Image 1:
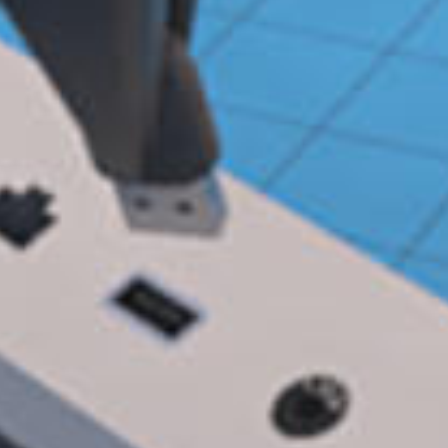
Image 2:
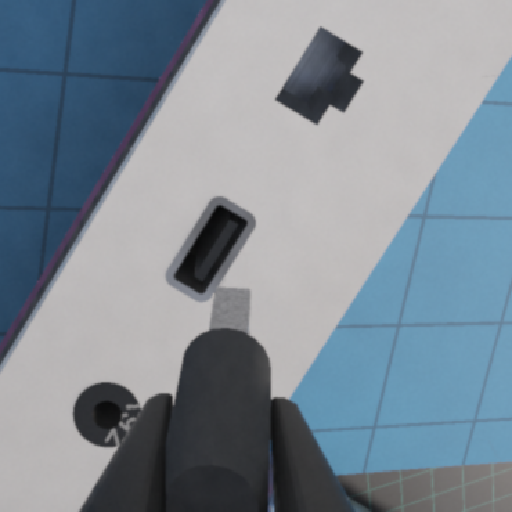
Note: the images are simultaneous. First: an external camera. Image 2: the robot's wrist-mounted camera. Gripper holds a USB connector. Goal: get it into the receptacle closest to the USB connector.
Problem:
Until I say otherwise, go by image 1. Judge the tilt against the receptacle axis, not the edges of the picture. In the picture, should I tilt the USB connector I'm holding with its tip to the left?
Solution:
No

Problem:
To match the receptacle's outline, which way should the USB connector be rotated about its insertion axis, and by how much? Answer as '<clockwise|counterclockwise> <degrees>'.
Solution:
clockwise 30

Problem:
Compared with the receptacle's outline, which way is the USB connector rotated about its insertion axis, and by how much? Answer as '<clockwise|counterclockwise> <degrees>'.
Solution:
counterclockwise 30

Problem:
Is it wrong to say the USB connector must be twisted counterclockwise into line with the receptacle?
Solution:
Yes

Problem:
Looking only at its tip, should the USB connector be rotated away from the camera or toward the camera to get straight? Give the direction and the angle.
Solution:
Toward the camera, 6°

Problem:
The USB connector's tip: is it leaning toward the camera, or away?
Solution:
away

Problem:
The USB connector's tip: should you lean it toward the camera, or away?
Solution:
toward

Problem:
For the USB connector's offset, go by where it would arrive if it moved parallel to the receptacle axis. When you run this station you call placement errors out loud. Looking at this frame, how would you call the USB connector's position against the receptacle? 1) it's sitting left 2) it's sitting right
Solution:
2

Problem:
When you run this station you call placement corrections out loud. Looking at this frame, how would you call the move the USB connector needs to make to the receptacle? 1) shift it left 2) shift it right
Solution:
1

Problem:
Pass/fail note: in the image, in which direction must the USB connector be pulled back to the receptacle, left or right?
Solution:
Left
